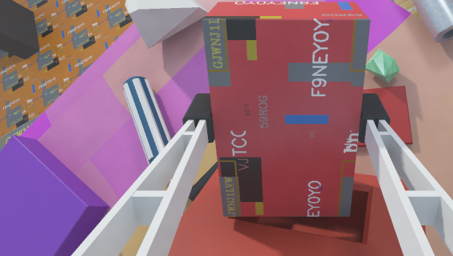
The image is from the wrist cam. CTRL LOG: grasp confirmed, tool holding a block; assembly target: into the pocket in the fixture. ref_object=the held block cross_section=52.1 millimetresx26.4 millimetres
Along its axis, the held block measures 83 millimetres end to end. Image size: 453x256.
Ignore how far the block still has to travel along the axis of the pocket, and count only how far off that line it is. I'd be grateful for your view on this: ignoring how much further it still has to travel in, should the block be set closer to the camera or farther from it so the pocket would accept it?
closer

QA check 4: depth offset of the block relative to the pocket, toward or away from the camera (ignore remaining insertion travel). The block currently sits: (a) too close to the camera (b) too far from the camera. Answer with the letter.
b

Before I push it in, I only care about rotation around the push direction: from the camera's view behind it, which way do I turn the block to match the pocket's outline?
Clockwise

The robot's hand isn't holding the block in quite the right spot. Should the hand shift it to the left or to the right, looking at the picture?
It should shift it to the right.

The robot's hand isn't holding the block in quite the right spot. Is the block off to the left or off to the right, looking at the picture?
It's off to the left.

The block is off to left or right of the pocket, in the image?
Left

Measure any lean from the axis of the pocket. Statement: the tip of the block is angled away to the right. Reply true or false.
false
